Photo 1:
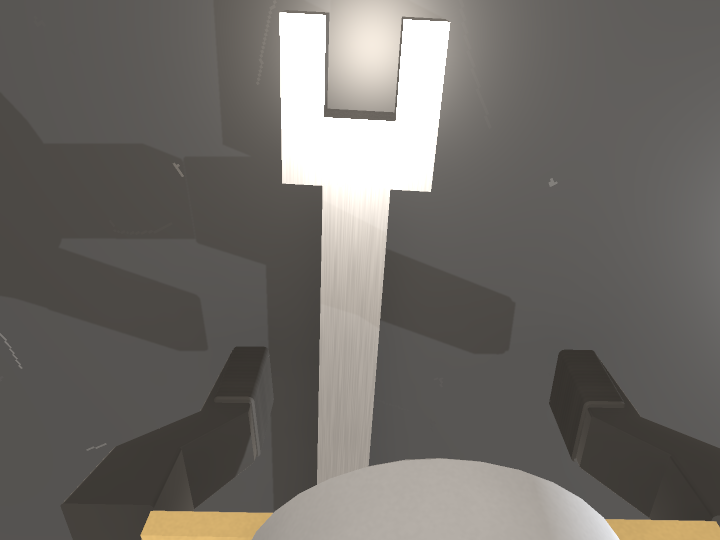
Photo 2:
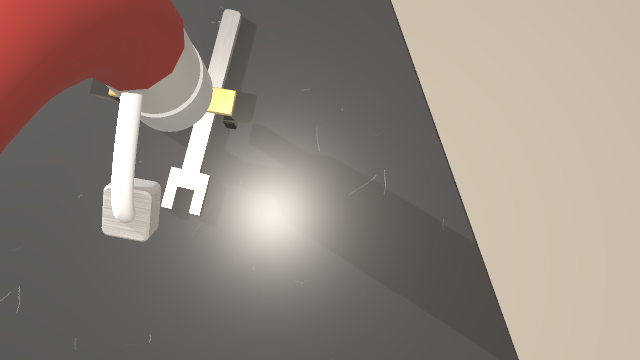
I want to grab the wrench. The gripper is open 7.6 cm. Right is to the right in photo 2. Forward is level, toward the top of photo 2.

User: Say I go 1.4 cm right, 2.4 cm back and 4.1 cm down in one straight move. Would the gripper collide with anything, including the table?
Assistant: Yes.
